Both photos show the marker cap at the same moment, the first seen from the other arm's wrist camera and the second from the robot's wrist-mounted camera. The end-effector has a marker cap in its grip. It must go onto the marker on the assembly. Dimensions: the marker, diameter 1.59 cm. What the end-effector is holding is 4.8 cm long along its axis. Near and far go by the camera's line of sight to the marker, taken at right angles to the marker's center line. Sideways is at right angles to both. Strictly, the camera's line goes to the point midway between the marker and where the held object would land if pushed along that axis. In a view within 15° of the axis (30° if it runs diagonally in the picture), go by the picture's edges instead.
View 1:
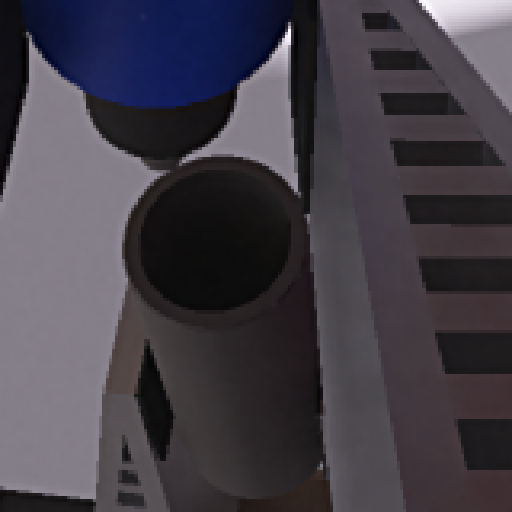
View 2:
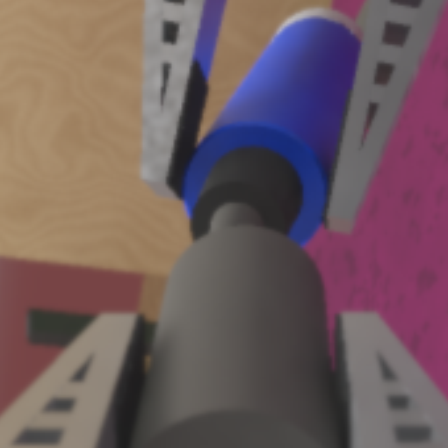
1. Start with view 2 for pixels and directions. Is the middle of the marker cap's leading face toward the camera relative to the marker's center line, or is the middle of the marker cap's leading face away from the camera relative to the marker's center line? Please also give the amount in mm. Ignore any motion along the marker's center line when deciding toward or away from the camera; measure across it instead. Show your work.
View 2: leading end at [245, 300], marker at [224, 254]
View 1: leading end at [214, 238], marker at [162, 149]
Let g be the gap along the axis, d the offset away from view 2's camera, and s the offset to the right in view 2
s ≈ 5.1 mm
In view 2 it looks 4.0 mm out along the axis: 0.4 g + 0.92 d - 0.03 s = 4.0
In view 1 it looks 9.4 mm out along the axis: 0.49 g - 0.86 d - 0.16 s = 9.4
Solving: g = 16.3 mm, d = -2.6 mm
Answer: Toward, 2.6 mm

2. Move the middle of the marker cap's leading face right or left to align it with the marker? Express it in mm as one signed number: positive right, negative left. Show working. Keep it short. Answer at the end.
Leading end at [245, 300], marker at [224, 254]
Gap along the axis ≈ 16.3 mm
Pushed straight on, it lands at [264, 253]
Its miss has a component of 36.3 px right
Scale that way ≈ 7.18 px/mm
Offset = 36.3 / 7.18 = 5.1 mm
Answer: -5.1

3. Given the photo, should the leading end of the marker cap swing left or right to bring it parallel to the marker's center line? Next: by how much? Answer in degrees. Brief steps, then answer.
Leading end at [245, 300]
30 mm back along its center line: [238, 415]
If it were straight, that would be at [198, 414]
The difference has a component of 36.4 px right
At about 9.67 px/mm, that's 36.4 / 9.67 = 3.8 mm
Its back end leans asin(3.8 / 30) = 7° that way, so its leading end points left
Answer: Right, 7°

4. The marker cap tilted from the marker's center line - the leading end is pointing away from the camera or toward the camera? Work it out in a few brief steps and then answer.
Leading end at [245, 300]
30 mm back along its center line: [238, 415]
If it were straight, that would be at [198, 414]
The difference has a component of 14.3 px toward the camera
At about 8.51 px/mm, that's 14.3 / 8.51 = 1.7 mm
Its back end leans asin(1.7 / 30) = 3° that way, so its leading end points away from the camera
Answer: Away
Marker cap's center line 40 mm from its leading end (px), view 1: [252, 391]
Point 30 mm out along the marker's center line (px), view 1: [164, 282]
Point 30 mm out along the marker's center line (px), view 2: [178, 347]
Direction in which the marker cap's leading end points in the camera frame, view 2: [-0.03, -0.31, 0.95]
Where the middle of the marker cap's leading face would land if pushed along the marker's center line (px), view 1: [217, 161]

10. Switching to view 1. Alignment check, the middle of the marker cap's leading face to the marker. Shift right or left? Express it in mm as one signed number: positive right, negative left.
-5.5

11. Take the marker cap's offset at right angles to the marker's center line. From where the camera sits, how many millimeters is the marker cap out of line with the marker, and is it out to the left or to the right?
5.5 mm, to the right
